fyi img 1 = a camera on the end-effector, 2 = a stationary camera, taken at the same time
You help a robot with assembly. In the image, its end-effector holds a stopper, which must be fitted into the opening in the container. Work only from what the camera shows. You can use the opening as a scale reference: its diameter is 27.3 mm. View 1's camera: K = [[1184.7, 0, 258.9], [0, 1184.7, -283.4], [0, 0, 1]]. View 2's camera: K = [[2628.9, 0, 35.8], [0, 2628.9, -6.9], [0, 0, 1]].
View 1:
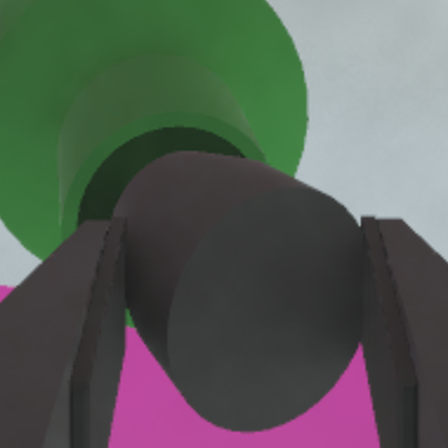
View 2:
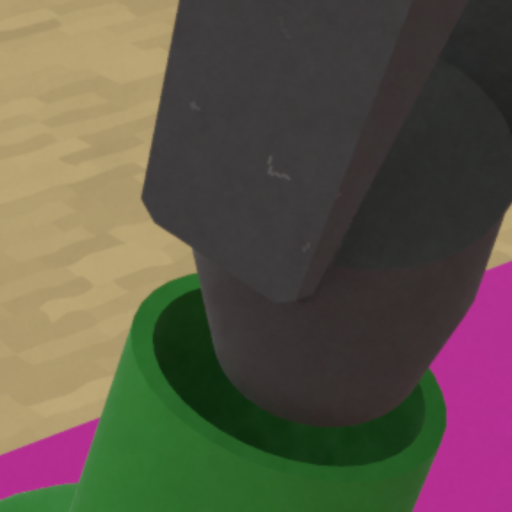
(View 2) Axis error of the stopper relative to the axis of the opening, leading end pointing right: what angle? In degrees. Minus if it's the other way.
6.1

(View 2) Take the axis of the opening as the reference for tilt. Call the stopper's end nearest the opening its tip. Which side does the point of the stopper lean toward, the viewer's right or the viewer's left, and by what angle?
The viewer's right, 6.1°

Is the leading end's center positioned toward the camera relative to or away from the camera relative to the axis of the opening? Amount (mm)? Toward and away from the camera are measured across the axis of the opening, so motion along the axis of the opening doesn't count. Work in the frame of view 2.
0.6 mm toward

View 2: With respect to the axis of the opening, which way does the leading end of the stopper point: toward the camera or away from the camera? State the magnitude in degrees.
17.6° away

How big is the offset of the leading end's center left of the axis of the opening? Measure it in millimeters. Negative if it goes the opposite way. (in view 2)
-1.6

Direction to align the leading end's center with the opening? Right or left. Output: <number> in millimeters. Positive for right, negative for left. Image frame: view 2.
-1.6

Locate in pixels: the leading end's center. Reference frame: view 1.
[176, 224]

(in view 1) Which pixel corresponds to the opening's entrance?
[173, 221]

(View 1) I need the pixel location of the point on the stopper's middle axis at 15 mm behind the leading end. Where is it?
[226, 267]

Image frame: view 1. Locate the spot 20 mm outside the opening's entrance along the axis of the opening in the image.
[191, 289]

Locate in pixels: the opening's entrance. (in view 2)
[289, 371]

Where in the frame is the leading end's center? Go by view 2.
[318, 340]

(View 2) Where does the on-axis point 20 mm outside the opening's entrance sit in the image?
[351, 203]

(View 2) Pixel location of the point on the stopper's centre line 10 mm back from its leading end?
[331, 273]

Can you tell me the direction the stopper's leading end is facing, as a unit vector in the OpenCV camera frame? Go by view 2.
[-0.05, 0.72, 0.70]

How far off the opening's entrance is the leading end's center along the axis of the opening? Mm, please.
4.9 mm

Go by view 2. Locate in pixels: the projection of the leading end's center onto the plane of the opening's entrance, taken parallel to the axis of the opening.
[303, 380]

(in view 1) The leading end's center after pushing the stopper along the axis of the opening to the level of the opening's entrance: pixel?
[172, 209]
